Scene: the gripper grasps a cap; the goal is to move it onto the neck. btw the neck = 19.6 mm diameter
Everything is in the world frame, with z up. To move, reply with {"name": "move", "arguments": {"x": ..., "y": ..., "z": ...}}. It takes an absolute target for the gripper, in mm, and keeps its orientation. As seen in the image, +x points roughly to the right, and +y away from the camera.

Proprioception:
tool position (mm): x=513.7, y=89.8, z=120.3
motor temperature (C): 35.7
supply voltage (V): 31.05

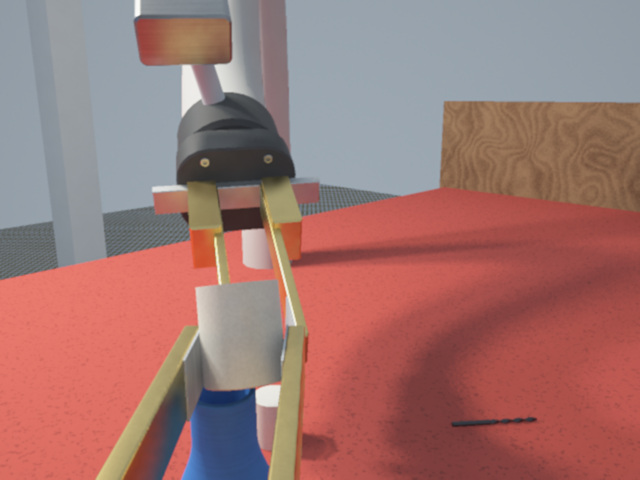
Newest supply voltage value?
31.05 V

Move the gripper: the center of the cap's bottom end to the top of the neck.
{"name": "move", "arguments": {"x": 506.2, "y": 95.9, "z": 114.6}}

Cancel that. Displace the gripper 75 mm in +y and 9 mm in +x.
{"name": "move", "arguments": {"x": 522.7, "y": 164.8, "z": 120.3}}
